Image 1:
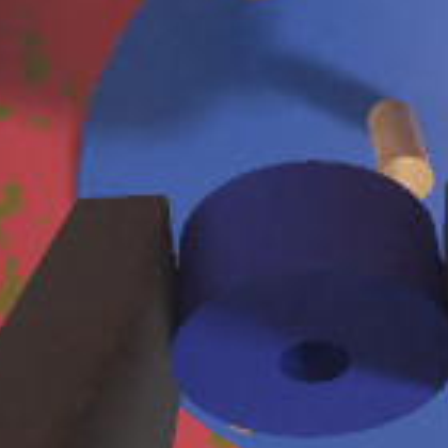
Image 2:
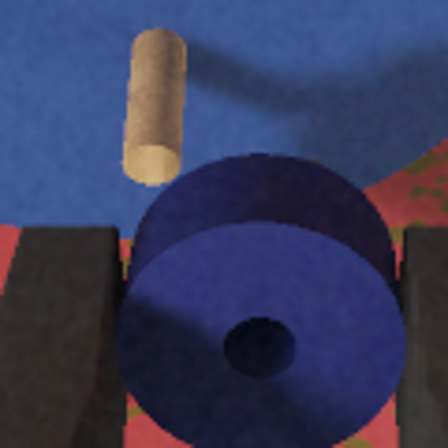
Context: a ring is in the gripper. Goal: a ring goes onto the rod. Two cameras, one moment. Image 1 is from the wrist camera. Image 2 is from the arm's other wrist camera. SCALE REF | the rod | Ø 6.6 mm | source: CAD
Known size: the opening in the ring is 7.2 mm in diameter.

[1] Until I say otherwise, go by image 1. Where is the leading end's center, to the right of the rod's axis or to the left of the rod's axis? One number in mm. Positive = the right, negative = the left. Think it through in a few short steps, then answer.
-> Leading end at [307, 250], rod at [406, 180]
Gap along the axis ≈ 15.4 mm
Pushed straight on, it lands at [306, 186]
Its miss has a component of 100.6 px to the left
Scale that way ≈ 8.01 px/mm
Offset = 100.6 / 8.01 = 12.6 mm
Answer: -12.6

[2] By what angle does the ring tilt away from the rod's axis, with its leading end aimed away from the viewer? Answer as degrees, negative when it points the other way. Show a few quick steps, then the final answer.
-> If it were straight, the ring would be seen about 31° from end-on
It's seen about 50° from end-on
Its tail end leans 50 - 31 = 19° away from the viewer, so its leading end points toward the viewer
Answer: -19
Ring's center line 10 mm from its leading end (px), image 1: [312, 327]
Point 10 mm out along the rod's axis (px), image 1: [416, 219]
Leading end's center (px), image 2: [262, 270]
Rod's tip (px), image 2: [151, 164]
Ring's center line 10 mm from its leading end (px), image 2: [261, 324]
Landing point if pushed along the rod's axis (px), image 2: [262, 163]

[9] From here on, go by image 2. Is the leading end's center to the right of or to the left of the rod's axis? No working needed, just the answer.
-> Right

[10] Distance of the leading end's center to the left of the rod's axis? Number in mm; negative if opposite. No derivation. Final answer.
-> -12.6
